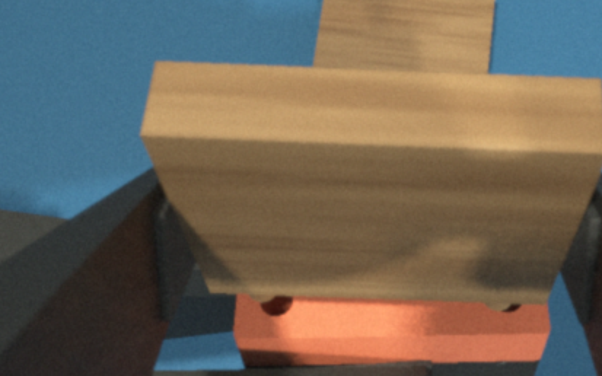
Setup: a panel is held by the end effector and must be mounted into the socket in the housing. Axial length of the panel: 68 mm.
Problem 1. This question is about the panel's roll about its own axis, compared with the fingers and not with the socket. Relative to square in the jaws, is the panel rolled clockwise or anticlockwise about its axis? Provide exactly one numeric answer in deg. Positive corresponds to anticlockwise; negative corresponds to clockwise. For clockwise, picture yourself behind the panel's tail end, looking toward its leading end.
-2

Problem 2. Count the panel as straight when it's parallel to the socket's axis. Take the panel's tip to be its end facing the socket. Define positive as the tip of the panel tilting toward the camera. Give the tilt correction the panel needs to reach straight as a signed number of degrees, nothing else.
6

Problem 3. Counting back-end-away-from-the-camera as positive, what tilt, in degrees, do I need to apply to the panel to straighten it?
6 degrees

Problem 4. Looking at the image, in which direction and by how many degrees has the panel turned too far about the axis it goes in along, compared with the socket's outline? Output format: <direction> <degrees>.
clockwise 3

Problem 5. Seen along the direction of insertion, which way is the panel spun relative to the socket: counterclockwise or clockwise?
It's spun clockwise.
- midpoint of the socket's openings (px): (392, 299)
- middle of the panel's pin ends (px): (380, 293)
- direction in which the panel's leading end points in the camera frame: [-0.03, 0.49, 0.87]
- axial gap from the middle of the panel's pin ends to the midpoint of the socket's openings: 3 mm
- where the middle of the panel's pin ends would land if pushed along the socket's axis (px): (380, 300)
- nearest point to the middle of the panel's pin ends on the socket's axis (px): (392, 292)
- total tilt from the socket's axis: 6 degrees
